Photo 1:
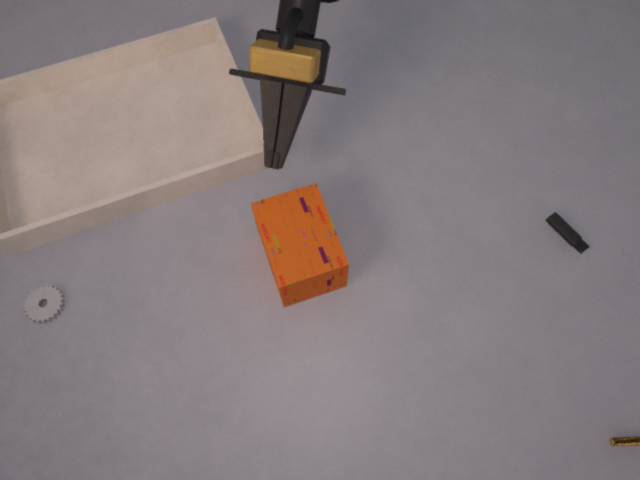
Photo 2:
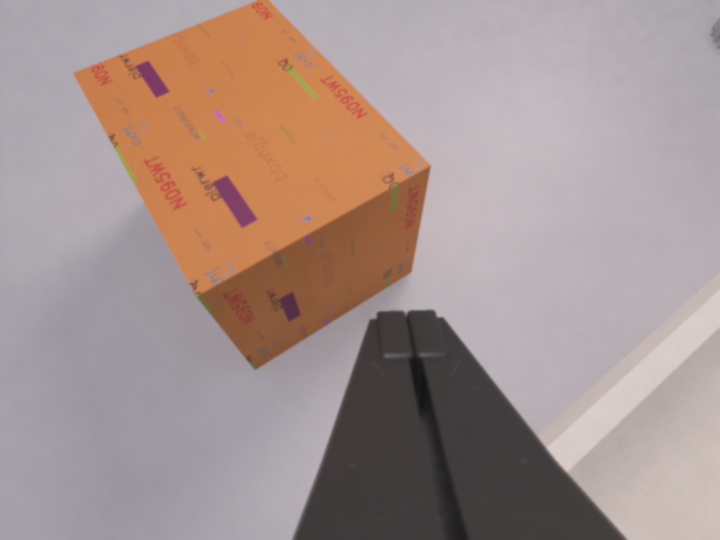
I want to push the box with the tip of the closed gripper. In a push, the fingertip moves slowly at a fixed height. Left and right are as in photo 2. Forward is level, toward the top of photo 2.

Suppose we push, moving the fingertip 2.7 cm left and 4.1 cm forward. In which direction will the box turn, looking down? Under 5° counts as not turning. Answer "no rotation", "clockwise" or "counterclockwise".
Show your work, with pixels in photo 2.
The push goes from (405, 341) to (302, 203).
In photo 2, it goes mostly up.
The center of mass is at (260, 183). Projected to the push's height, it's at (242, 128).
The push's line passes through the center of mass.
Pushing up, through the center of mass, slides it with almost no turn.
Answer: no rotation

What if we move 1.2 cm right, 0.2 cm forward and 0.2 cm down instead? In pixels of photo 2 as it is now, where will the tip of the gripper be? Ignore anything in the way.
(452, 337)

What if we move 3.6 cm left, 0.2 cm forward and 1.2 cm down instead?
(265, 350)

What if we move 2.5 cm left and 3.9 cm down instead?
(315, 384)

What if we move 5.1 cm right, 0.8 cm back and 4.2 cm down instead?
(562, 409)

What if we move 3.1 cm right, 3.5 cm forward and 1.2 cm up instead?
(528, 191)

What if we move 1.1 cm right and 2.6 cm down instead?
(437, 372)
